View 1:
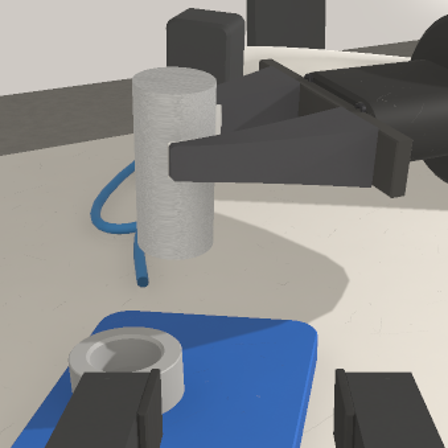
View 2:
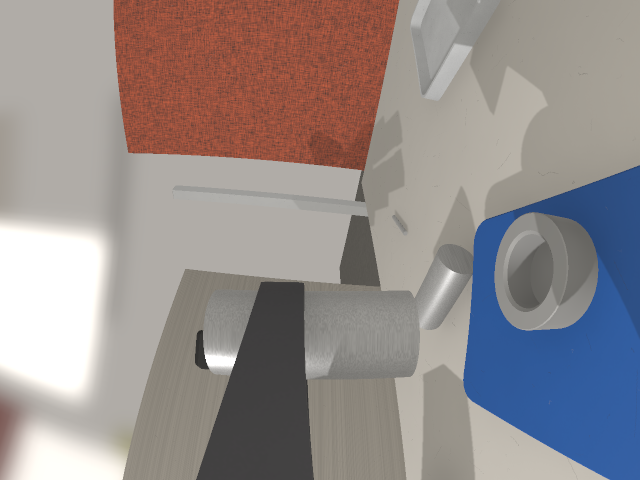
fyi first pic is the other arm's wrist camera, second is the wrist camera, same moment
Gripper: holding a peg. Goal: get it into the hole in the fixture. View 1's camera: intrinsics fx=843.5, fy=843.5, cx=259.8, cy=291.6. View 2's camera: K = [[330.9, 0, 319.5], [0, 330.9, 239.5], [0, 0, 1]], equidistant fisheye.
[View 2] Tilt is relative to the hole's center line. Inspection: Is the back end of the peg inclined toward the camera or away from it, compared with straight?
The back end is inclined 6° away from the camera.
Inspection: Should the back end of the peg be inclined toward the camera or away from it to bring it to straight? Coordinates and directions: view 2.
The back end should be inclined 6° toward the camera.
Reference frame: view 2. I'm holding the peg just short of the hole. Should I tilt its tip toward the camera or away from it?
Away from the camera.
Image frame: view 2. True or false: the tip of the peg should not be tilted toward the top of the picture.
True
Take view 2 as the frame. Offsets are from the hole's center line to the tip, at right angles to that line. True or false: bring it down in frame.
False
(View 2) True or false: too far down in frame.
True
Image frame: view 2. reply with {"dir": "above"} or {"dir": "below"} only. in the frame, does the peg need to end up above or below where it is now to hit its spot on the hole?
{"dir": "above"}
